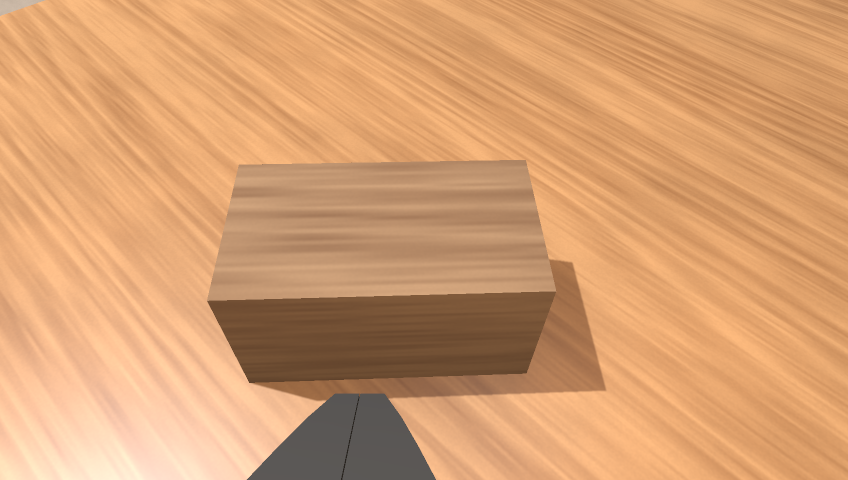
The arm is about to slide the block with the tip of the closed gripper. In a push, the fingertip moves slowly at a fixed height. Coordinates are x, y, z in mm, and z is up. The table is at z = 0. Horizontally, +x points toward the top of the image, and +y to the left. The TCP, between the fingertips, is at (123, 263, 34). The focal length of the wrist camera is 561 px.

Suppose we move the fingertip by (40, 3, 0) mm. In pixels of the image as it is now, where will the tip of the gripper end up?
(360, 261)

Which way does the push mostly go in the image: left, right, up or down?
up

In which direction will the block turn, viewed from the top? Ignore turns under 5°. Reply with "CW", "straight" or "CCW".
CW
